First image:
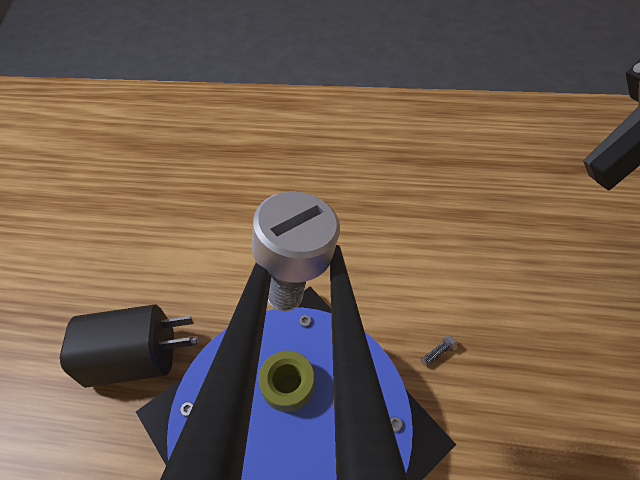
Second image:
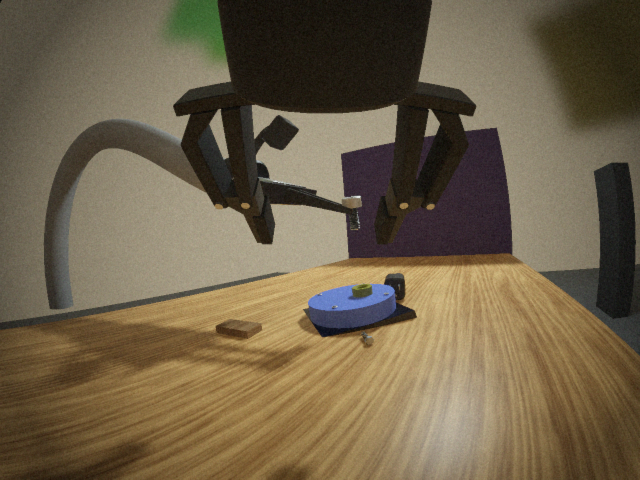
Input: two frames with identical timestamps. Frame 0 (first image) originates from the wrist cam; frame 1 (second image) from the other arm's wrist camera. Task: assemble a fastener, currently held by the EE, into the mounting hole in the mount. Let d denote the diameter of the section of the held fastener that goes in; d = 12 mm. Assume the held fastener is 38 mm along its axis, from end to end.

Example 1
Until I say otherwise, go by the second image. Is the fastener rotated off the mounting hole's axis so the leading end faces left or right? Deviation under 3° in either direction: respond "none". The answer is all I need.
none
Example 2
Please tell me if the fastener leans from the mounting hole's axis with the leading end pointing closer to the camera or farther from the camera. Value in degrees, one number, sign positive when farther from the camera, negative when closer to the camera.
9.6
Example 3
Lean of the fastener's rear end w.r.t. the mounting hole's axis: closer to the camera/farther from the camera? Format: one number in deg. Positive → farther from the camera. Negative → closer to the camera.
-9.6
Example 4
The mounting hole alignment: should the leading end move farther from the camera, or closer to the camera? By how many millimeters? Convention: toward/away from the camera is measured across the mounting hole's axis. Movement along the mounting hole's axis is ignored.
4.3 mm farther
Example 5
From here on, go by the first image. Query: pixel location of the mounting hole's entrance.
[286, 377]
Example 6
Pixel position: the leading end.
[284, 296]
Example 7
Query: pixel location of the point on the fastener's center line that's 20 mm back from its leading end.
[290, 260]
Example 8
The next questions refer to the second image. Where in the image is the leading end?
[355, 228]
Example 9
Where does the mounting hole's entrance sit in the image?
[361, 286]
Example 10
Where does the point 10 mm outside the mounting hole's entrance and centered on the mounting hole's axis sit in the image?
[360, 278]
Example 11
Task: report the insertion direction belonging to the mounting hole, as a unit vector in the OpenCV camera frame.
[0.15, 0.99, 0.05]
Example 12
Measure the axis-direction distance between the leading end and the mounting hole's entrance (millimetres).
70.9
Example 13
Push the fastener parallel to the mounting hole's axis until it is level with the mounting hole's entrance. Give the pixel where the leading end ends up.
[363, 287]
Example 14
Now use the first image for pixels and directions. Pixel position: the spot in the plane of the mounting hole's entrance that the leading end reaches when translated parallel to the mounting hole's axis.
[294, 369]
